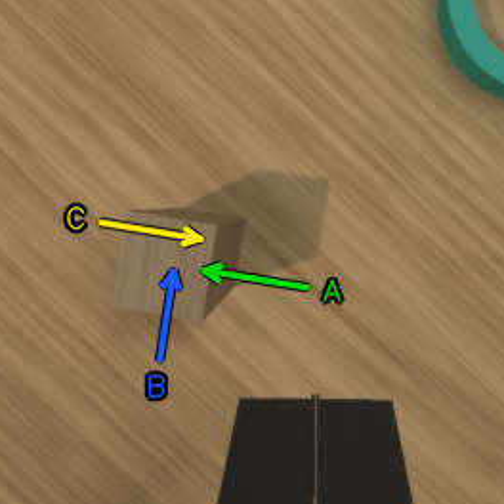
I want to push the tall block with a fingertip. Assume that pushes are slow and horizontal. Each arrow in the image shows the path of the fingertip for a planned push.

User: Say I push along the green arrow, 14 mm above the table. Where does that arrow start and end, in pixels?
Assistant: From (306, 287) to (204, 270)

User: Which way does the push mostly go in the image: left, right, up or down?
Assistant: left

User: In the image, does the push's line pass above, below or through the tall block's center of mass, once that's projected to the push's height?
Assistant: Below it

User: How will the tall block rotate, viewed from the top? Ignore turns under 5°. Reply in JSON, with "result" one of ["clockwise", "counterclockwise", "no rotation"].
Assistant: {"result": "clockwise"}
